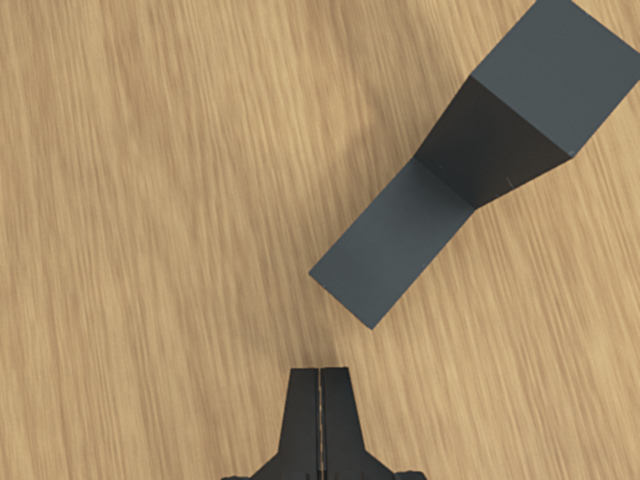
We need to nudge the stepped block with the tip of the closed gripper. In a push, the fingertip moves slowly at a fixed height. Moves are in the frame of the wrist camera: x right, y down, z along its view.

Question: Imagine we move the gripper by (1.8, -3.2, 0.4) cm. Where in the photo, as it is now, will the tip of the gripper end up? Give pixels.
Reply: (371, 282)

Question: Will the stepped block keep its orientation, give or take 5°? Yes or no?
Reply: Yes
